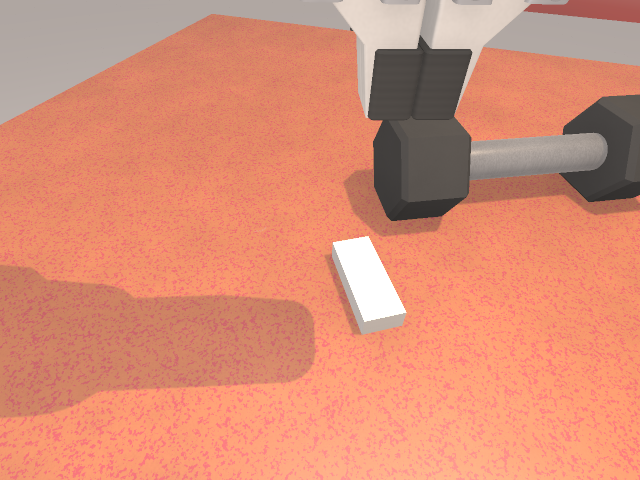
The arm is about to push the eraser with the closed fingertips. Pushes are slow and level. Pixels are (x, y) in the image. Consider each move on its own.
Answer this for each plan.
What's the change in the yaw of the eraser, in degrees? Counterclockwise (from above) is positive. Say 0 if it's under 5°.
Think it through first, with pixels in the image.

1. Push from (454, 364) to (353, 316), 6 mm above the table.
Center of mass: (365, 281)
Looking along the push, its line passes 23 mm left of the center of mass.
Pushing on the left turns it clockwise.
Answer: -29

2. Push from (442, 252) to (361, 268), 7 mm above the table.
Center of mass: (365, 281)
Looking along the push, its line passes 9 mm right of the center of mass.
Pushing on the right turns it counterclockwise.
Answer: 35

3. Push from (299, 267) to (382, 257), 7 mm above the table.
Center of mass: (365, 281)
Looking along the push, its line passes 14 mm left of the center of mass.
Pushing on the left turns it clockwise.
Answer: -61

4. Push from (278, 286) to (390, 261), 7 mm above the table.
Center of mass: (365, 281)
Looking along the push, its line passes 8 mm left of the center of mass.
Pushing on the left turns it clockwise.
Answer: -42
